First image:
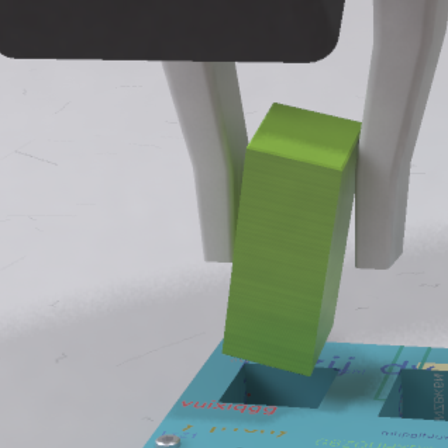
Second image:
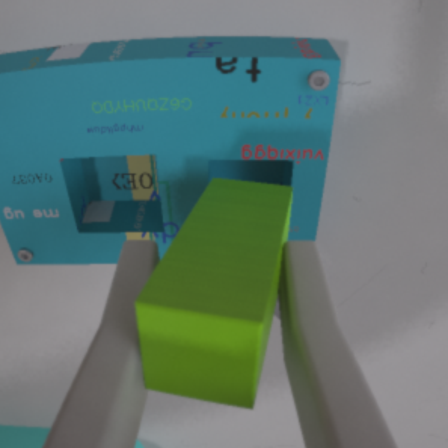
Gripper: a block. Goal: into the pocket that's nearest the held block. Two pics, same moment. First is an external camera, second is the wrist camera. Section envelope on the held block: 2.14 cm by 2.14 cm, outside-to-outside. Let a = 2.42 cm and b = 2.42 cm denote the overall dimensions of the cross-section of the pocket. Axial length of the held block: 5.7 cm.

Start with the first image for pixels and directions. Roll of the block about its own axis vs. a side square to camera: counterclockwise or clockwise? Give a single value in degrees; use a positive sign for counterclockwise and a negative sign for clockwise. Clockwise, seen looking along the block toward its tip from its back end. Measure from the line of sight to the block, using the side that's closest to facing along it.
-11

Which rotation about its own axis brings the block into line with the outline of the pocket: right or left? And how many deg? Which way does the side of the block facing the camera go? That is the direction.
Right, 1°

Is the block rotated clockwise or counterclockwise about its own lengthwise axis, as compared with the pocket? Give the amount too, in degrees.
Clockwise, 1°

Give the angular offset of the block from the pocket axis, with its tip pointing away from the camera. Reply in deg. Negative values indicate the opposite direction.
15

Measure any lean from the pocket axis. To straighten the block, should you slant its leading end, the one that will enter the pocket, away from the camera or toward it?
toward

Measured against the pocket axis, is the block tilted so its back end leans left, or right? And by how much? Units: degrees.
Right, 9°

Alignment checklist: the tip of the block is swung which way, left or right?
left

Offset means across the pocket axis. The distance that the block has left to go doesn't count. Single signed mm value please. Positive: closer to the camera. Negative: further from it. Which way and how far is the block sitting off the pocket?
1

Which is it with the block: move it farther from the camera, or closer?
Move it farther from the camera, 1 mm.
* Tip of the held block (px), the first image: (277, 340)
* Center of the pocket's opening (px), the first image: (279, 385)
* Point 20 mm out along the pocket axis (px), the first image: (276, 307)
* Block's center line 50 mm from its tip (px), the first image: (303, 161)
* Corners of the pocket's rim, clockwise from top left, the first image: (244, 363), (340, 368), (317, 408), (217, 402)
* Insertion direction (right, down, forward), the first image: [0.07, 0.92, 0.38]
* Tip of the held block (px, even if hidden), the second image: (250, 217)
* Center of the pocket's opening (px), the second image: (249, 194)
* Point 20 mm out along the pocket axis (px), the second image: (253, 239)
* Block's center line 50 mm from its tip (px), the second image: (206, 336)
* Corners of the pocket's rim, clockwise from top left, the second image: (207, 160), (293, 160), (287, 225), (210, 226)
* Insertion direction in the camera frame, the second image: [-0.01, -0.69, 0.72]
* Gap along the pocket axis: 1.2 cm
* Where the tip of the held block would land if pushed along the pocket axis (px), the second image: (248, 191)
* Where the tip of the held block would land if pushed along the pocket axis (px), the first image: (280, 386)
